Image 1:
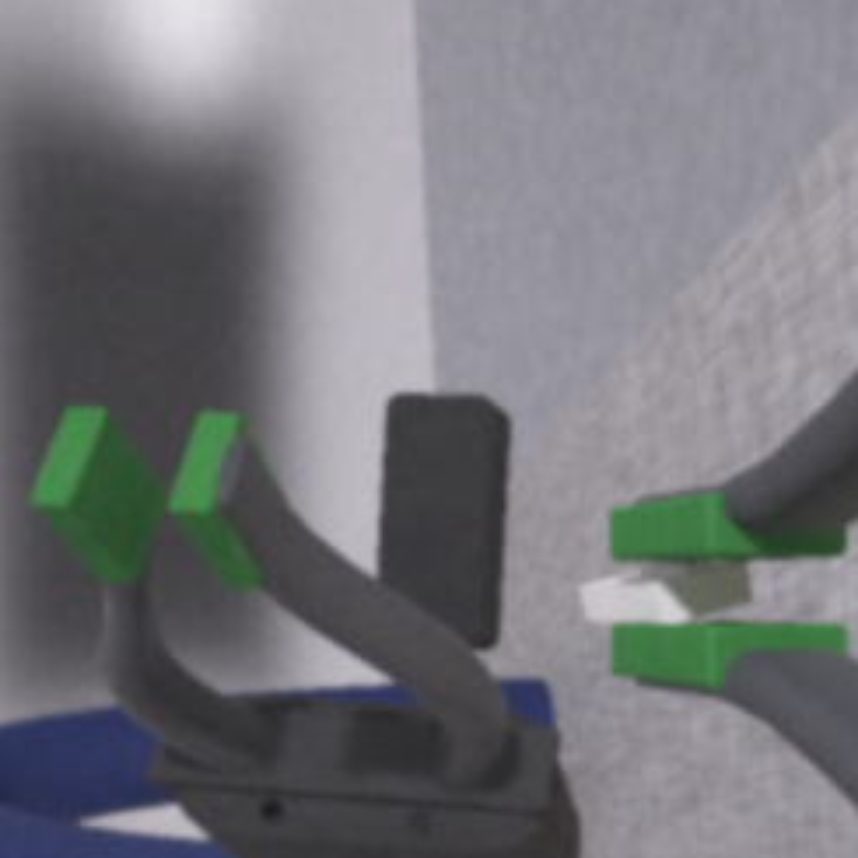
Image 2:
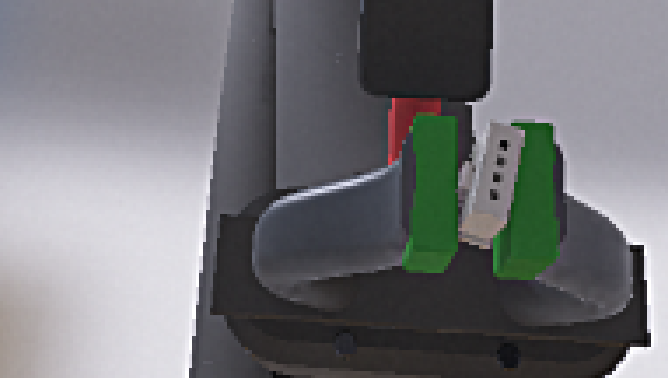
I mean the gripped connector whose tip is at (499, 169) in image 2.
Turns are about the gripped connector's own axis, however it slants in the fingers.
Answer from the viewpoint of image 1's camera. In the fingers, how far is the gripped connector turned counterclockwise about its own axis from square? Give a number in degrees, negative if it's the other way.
+13
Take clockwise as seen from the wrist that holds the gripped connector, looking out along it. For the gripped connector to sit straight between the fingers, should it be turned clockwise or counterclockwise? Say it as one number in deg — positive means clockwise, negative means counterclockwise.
+13
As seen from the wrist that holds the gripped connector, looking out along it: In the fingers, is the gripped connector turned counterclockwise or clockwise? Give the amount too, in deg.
counterclockwise, 13°
